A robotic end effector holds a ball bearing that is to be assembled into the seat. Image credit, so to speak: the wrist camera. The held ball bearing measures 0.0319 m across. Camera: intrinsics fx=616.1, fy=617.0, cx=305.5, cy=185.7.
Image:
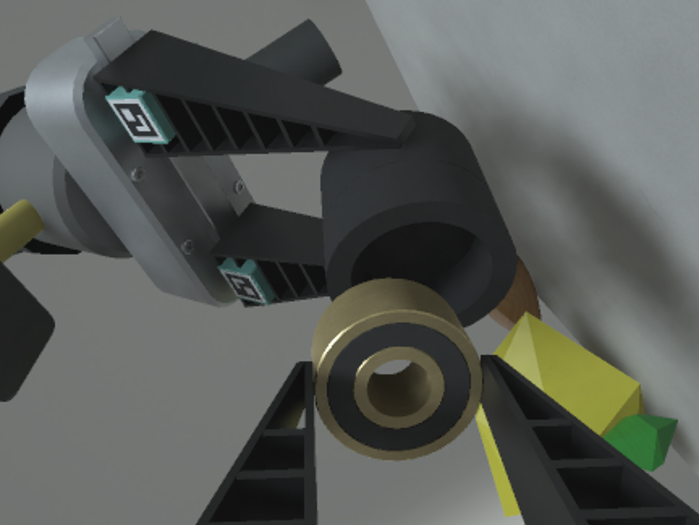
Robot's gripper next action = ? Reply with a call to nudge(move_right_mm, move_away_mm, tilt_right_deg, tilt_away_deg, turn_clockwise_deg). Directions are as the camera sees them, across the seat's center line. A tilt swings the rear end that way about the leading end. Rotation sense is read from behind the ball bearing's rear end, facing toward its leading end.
nudge(10.3, -0.4, -5, 21, 0)
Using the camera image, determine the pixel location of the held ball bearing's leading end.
x=387, y=348
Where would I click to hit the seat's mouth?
x=421, y=276
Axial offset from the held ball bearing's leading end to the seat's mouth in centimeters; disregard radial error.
1.9 cm
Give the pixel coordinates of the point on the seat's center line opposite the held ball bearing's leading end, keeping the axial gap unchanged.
x=436, y=339
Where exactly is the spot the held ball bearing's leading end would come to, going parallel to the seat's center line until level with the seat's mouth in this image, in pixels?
x=377, y=285
